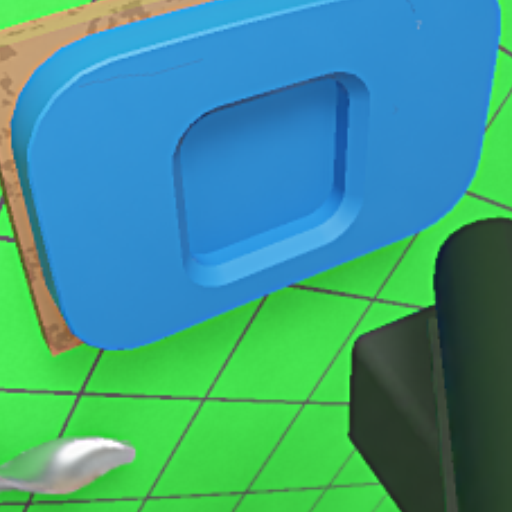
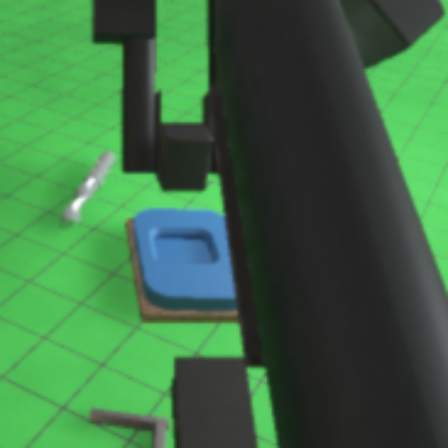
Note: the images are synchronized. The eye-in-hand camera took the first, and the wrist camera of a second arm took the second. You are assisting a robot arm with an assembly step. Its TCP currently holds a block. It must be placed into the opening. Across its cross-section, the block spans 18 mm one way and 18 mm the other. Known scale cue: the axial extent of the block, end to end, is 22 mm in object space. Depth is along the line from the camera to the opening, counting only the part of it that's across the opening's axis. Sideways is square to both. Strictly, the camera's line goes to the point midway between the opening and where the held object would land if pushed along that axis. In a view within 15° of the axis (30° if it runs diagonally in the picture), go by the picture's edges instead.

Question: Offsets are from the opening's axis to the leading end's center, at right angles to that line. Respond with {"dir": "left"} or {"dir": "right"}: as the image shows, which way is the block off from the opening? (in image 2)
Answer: {"dir": "left"}
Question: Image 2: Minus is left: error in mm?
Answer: -5 mm
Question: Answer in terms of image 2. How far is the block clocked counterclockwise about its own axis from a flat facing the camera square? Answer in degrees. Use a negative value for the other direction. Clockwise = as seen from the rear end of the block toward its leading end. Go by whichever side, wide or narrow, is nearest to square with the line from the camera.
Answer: 13
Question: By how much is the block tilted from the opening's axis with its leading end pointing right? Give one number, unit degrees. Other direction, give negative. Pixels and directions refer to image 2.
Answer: 1
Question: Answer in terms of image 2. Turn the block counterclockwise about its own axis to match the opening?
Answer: no
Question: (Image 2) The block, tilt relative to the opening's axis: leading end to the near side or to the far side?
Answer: near side
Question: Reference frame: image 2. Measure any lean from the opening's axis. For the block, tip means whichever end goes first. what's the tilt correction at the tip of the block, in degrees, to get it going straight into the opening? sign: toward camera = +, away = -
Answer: -3°
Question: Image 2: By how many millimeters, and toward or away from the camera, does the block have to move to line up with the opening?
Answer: 1 mm away from the camera.
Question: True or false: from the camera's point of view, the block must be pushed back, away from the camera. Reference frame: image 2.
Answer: True
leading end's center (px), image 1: (416, 360)
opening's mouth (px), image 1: (276, 182)
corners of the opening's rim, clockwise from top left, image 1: (184, 132), (359, 77), (350, 224), (198, 284)
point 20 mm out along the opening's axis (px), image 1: (367, 275)
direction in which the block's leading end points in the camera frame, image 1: [-0.49, -0.66, 0.58]
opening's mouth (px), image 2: (183, 245)
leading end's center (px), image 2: (179, 182)
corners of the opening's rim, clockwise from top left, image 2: (152, 229), (206, 230), (217, 261), (159, 261)
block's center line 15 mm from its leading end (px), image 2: (183, 147)
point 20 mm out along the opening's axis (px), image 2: (189, 203)
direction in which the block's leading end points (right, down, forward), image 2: [-0.05, 0.88, 0.47]
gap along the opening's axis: 30 mm
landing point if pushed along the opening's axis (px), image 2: (171, 245)
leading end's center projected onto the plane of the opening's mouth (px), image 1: (279, 214)
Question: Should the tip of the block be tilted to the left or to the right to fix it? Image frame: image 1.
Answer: The tip should be tilted to the left.
